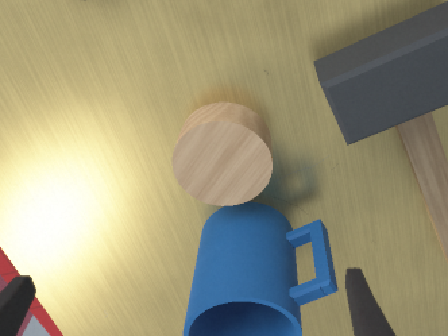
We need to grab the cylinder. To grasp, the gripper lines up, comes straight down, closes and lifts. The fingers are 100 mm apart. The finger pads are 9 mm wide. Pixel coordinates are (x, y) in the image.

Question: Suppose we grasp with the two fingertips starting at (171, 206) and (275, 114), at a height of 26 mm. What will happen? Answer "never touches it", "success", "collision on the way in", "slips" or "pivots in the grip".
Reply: success
